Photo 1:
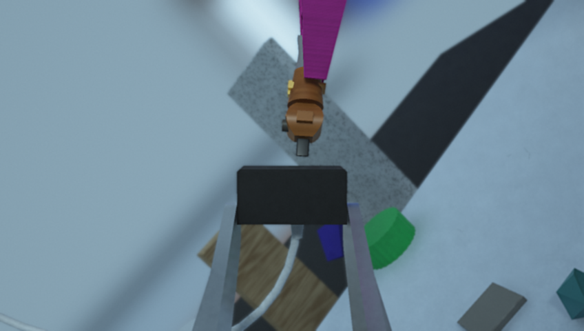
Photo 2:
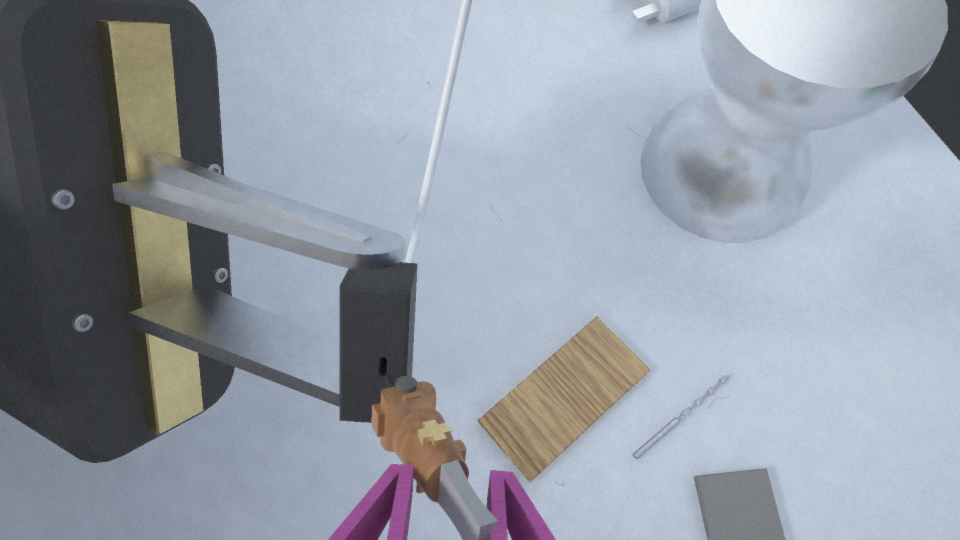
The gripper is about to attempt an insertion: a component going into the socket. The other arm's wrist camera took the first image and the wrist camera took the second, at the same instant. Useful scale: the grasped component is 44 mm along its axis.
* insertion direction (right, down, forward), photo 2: [0.00, -0.36, 0.93]
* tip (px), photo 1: x=302, y=155
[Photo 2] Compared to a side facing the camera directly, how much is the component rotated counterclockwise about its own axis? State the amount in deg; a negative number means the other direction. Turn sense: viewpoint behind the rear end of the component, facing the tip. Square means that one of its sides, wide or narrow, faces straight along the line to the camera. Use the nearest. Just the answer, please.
-27
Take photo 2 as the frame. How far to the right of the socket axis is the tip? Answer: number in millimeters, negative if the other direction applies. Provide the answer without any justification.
1.5
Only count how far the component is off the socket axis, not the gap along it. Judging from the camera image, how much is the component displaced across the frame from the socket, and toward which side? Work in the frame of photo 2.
1.5 mm toward the right
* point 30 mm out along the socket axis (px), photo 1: x=297, y=66
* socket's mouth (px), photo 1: x=297, y=166
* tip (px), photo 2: x=386, y=382
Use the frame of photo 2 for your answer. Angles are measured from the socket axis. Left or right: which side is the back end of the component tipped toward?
Right
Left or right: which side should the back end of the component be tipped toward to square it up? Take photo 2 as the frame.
Left
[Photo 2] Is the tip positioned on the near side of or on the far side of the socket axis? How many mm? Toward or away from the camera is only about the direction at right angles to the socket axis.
far side, 1.3 mm
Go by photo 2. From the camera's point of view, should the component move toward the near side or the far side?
Toward the near side.
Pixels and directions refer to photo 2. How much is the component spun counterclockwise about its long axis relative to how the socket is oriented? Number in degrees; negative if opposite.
0
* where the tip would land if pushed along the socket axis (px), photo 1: x=302, y=166
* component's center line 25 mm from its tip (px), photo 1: x=306, y=85
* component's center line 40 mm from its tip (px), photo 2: x=474, y=525
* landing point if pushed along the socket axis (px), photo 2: x=388, y=374
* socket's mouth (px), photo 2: x=383, y=367
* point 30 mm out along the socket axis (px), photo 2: x=357, y=460
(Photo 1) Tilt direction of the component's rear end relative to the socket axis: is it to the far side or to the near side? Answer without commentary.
far side
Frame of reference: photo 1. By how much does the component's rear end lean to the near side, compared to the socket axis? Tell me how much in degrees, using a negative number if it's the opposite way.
-28
